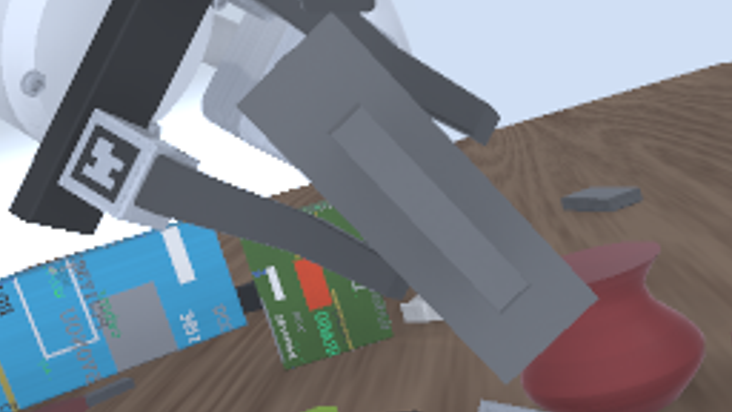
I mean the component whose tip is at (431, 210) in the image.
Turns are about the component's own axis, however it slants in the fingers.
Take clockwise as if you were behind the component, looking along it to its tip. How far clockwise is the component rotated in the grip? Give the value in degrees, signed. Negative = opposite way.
-18
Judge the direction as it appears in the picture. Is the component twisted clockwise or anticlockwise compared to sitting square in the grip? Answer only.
Clockwise
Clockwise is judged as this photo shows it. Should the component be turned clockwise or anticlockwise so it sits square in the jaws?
Anticlockwise
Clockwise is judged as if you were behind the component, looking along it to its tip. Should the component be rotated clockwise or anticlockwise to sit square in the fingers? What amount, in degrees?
Clockwise, 18 degrees
